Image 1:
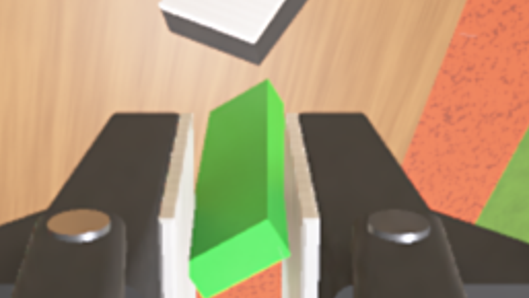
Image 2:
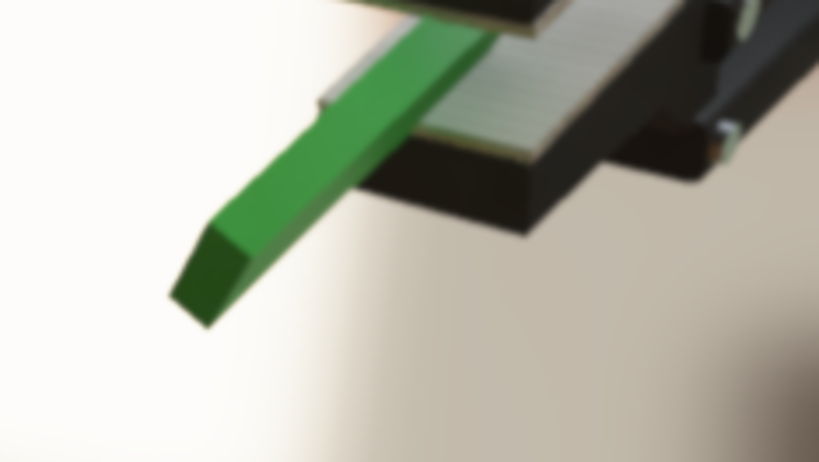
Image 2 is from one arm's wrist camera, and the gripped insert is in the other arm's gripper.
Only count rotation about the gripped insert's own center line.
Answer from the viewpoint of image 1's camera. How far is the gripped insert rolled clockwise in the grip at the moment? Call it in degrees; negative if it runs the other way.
-31.6
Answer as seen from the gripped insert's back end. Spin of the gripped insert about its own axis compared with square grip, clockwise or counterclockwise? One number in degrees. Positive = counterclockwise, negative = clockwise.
31.6
